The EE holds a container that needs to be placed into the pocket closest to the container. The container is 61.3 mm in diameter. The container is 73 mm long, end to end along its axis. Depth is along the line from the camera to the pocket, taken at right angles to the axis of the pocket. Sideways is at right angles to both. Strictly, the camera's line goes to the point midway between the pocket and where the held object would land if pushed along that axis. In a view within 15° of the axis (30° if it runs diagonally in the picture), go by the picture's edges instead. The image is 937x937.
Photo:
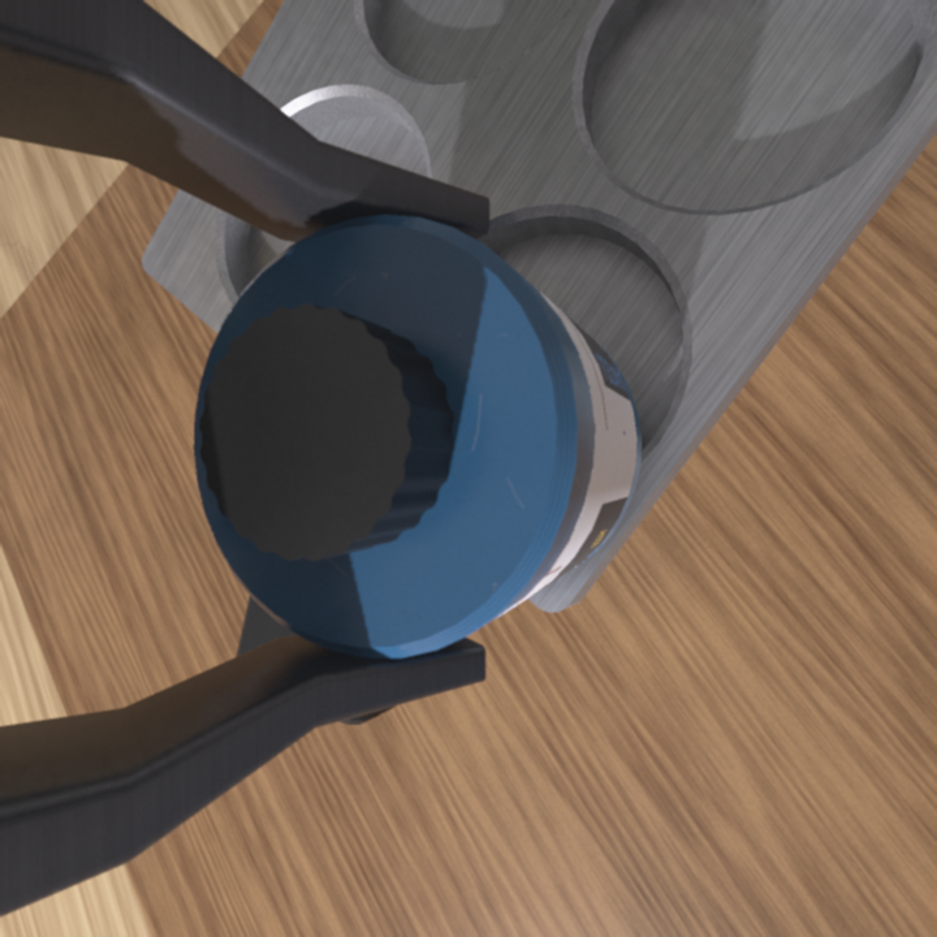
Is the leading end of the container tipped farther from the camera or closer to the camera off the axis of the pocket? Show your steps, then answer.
Leading end at (502, 448)
50 mm back along its center line: (393, 440)
If it were straight, that would be at (391, 409)
The difference has a component of 15.9 px closer to the camera
At about 5.71 px/mm, that's 15.9 / 5.71 = 2.8 mm
Its back end leans asin(2.8 / 50) = 3° that way, so its leading end points farther from the camera
Answer: Farther
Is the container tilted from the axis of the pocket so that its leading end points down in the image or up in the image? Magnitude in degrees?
Up, 4 deg
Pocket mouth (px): (528, 355)
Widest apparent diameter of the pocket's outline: 300 px
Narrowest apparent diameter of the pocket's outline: 271 px
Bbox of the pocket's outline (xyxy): [399, 212, 682, 502]
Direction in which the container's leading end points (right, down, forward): [0.38, 0.00, 0.92]
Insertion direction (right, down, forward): [0.39, 0.09, 0.92]
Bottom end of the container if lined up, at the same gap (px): (517, 346)
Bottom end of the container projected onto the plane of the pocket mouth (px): (514, 452)
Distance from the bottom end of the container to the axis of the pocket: 23.1 mm
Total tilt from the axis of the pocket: 5 deg
